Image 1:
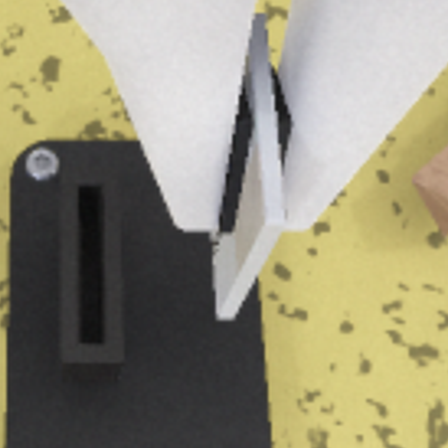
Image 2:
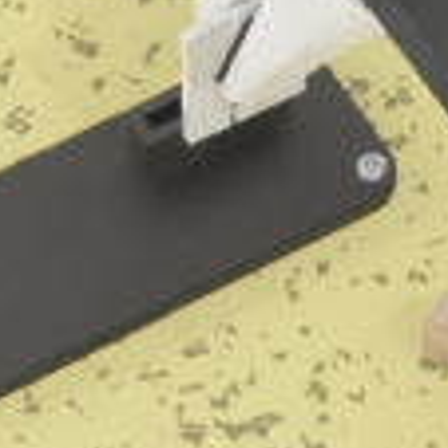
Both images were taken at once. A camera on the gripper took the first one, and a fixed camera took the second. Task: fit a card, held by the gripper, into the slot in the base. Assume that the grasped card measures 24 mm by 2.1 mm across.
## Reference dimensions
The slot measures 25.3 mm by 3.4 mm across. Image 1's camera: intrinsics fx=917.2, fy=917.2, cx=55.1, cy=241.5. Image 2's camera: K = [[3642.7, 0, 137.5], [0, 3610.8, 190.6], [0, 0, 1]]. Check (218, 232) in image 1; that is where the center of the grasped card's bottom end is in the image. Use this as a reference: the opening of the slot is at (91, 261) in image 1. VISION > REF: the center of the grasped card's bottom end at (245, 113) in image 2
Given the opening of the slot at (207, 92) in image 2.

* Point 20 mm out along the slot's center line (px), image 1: (96, 209)
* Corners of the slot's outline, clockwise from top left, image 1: (79, 183), (100, 183), (103, 343), (80, 343)
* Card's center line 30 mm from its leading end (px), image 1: (261, 122)
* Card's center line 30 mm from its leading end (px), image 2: (244, 14)
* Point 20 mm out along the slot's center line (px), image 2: (205, 31)
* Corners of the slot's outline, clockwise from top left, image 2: (143, 115), (262, 58), (271, 70), (152, 128)
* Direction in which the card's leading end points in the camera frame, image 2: [0.03, 0.56, 0.83]
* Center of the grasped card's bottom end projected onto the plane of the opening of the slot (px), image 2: (246, 159)
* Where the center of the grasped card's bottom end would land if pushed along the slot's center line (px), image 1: (201, 269)
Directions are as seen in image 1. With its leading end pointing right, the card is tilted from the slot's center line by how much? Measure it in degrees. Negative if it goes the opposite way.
1
